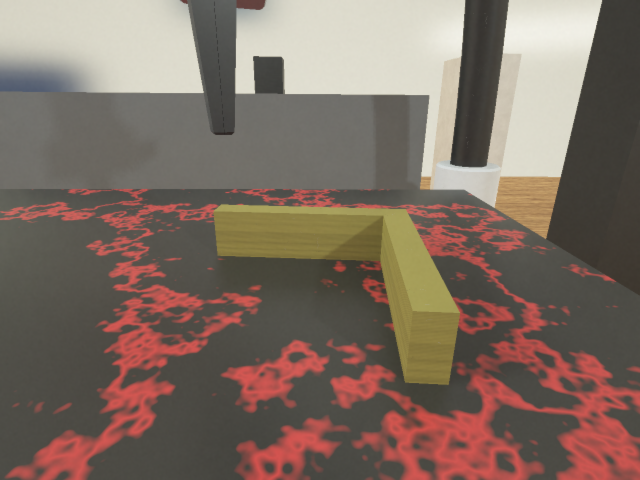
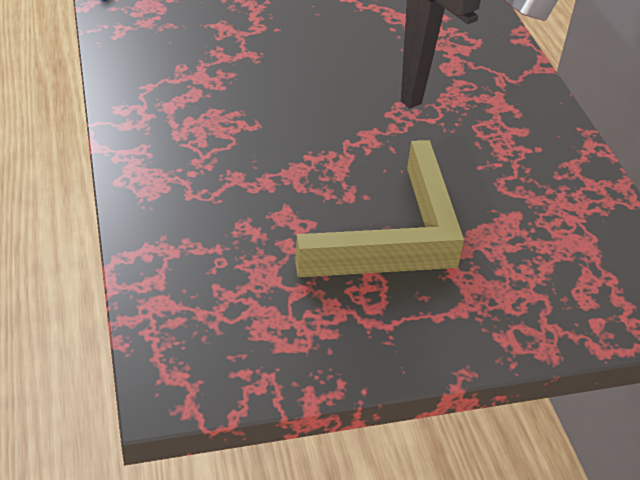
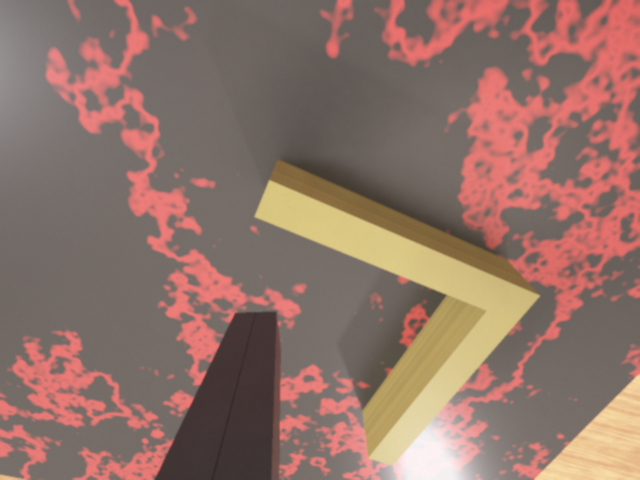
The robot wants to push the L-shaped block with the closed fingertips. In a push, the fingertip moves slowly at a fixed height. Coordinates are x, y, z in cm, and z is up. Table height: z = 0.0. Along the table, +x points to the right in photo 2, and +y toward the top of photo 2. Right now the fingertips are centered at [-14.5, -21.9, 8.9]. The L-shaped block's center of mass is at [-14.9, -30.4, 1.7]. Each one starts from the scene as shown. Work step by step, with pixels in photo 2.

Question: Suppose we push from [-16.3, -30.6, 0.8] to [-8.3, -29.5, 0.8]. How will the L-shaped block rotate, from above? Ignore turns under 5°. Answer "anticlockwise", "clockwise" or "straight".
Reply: Center of mass: [403, 224]
Path: [387, 233] to [473, 228]
The line of the push goes through the center of mass.
That leaves almost no lever to turn it.
Answer: straight

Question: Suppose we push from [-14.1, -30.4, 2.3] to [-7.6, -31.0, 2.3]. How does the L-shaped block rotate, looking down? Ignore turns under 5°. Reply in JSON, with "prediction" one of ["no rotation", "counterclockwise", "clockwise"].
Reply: Center of mass: [403, 224]
Path: [412, 221] to [486, 228]
The line of the push goes through the center of mass.
That leaves almost no lever to turn it.
Answer: {"prediction": "no rotation"}

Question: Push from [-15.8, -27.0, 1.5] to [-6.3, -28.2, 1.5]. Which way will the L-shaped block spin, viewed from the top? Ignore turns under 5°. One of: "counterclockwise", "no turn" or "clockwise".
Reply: Center of mass: [403, 224]
Path: [391, 200] to [494, 213]
Looking along the push, its line passes 3.3 cm left of the center of mass.
Pushing on the left turns it clockwise.
Answer: clockwise

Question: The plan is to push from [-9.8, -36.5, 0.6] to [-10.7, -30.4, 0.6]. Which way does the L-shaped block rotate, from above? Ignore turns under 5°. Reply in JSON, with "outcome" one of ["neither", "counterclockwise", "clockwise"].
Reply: Center of mass: [403, 224]
Path: [464, 284] to [448, 235]
Looking along the push, its line passes 4.2 cm right of the center of mass.
Pushing on the right turns it counterclockwise.
Answer: {"outcome": "counterclockwise"}

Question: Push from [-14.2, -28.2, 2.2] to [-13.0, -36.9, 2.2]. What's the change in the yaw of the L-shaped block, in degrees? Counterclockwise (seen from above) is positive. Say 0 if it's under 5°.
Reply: Center of mass: [403, 224]
Path: [409, 205] to [430, 273]
Looking along the push, its line passes 0.9 cm left of the center of mass.
Pushing on the left turns it clockwise.
Answer: -7

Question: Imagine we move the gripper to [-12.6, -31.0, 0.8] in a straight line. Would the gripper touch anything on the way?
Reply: Path of the gripper's tip: [411, 104] to [428, 237]
Height above the table: 8.9 cm to 0.8 cm
After 8.4 cm, a finger hits the L-shaped block at [431, 195].
Answer: Yes
